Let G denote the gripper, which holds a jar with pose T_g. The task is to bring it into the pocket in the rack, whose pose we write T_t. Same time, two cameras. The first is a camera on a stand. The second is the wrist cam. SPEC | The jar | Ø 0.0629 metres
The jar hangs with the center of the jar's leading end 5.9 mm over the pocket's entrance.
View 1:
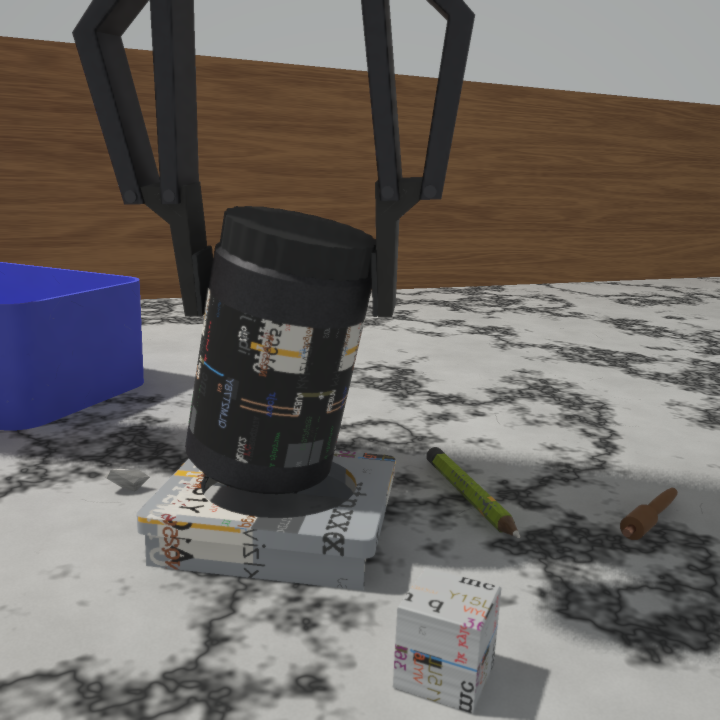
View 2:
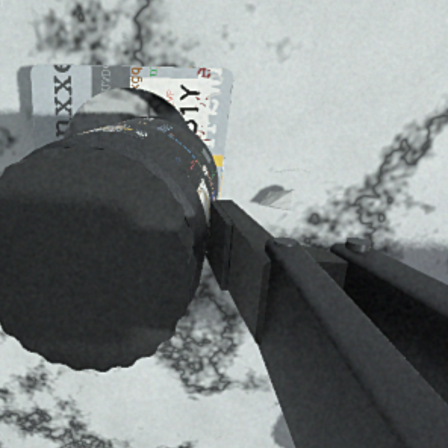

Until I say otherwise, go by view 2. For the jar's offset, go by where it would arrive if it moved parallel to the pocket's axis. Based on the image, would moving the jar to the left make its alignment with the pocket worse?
No
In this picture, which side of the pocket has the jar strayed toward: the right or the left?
It has strayed toward the right.
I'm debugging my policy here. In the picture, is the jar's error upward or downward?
Downward
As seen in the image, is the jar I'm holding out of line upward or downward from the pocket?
downward
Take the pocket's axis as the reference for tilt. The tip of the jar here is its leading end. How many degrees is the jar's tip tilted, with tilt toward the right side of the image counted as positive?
10.6°
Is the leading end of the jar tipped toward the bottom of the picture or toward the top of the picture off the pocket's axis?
down
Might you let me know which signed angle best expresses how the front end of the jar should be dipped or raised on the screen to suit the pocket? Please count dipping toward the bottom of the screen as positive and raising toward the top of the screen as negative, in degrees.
-3.7°
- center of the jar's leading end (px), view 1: (258, 457)
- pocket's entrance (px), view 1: (279, 482)
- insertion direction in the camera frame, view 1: [-0.04, 0.96, 0.27]
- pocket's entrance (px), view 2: (127, 158)
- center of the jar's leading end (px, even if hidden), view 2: (151, 184)
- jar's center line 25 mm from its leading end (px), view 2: (139, 196)
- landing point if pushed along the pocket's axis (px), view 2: (151, 180)
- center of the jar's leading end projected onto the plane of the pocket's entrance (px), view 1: (258, 469)
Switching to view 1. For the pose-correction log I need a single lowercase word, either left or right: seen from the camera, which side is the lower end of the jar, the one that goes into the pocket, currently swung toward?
left
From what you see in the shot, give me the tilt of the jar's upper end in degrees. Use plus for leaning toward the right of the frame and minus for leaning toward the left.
9.4°
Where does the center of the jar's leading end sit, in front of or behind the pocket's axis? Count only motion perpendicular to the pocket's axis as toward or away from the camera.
behind
